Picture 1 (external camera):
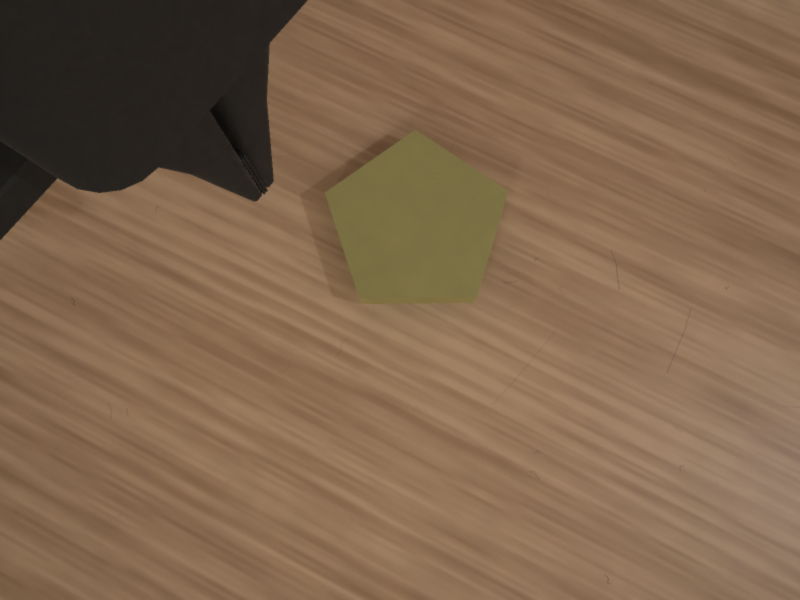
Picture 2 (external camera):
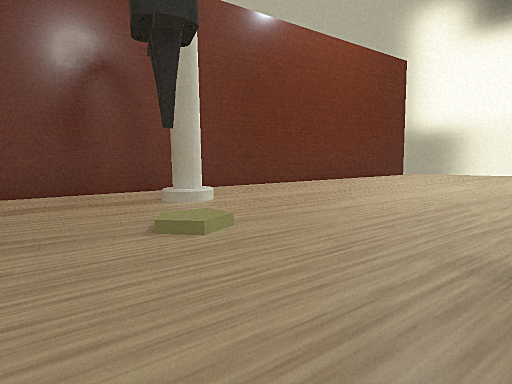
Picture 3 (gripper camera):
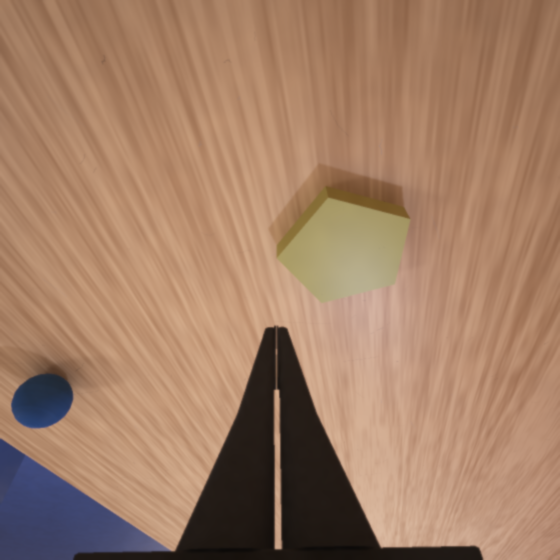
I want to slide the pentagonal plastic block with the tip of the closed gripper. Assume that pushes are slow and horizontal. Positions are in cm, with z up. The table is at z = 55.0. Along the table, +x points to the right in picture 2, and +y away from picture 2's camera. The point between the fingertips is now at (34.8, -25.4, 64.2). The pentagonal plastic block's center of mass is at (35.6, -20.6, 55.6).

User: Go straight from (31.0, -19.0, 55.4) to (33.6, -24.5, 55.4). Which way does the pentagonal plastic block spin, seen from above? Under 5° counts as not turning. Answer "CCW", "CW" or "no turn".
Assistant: CCW
